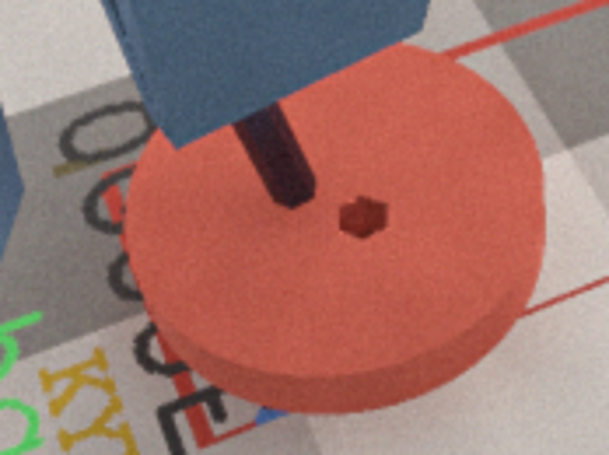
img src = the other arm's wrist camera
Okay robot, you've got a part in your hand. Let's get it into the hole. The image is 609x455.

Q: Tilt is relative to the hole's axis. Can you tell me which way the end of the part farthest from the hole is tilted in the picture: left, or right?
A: Left
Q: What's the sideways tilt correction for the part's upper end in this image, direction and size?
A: Right, 10°
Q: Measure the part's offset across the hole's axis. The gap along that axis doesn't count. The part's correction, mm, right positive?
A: 5 mm
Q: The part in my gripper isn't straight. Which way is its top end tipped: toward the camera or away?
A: Away from the camera.
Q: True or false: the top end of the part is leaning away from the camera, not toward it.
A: True
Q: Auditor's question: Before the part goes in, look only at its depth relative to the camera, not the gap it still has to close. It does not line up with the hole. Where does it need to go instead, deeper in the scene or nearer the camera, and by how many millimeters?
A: Nearer the camera, 3 mm
